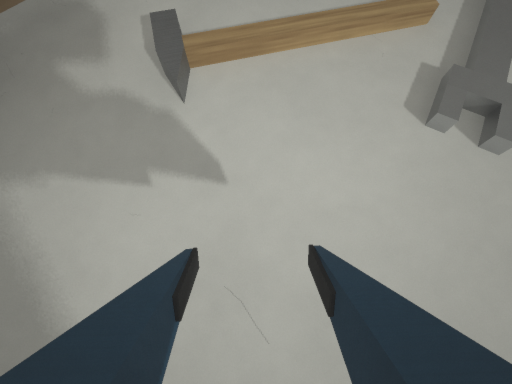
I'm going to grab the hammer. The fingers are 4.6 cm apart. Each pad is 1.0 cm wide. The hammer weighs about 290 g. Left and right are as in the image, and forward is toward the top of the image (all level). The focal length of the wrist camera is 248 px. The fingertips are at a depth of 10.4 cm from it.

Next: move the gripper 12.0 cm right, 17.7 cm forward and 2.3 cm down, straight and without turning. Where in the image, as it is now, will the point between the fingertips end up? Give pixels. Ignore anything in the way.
(407, 30)

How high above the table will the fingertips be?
2.7 cm

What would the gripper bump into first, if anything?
Nothing

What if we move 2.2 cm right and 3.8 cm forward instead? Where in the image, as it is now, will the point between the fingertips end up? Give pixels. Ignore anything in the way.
(300, 174)

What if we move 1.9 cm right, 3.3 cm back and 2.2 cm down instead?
(296, 338)
